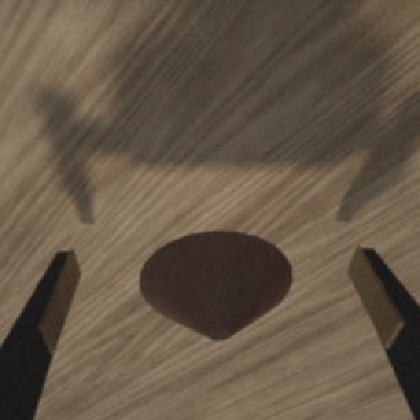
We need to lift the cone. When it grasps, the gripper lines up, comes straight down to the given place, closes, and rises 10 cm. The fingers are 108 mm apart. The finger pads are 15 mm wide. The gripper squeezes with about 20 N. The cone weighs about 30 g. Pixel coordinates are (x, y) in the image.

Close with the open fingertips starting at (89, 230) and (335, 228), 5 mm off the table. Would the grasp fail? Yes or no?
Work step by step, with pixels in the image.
Way in: clear.
Between the pads: nothing. They close 3 mm short of it.
Answer: Yes
